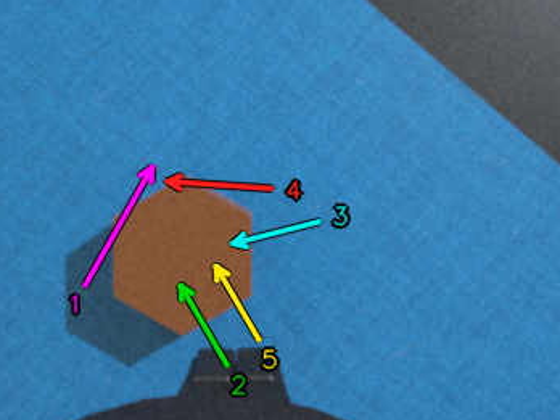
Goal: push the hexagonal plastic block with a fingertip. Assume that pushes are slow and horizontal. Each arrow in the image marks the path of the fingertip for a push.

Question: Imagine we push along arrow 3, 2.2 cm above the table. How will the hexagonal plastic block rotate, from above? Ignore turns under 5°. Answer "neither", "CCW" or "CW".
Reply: neither
